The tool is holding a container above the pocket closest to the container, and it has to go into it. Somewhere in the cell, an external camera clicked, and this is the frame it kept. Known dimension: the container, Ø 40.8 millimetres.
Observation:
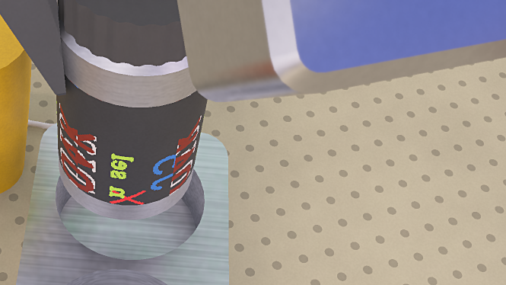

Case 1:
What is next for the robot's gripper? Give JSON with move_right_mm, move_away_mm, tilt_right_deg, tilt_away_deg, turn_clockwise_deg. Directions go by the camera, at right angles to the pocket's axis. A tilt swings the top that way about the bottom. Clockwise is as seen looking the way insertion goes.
{"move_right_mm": 2.3, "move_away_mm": 0.6, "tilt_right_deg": 0, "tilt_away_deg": 0, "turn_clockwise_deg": 0}

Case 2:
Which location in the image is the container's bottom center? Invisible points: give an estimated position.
[125, 168]

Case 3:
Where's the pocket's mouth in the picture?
[130, 195]

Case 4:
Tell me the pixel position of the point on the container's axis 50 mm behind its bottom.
[135, 48]

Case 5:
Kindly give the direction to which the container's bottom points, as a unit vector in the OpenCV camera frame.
[-0.08, 0.57, 0.82]

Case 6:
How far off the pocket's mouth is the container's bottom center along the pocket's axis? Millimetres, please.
14.9 mm

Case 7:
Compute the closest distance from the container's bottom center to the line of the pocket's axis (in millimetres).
2.3 mm
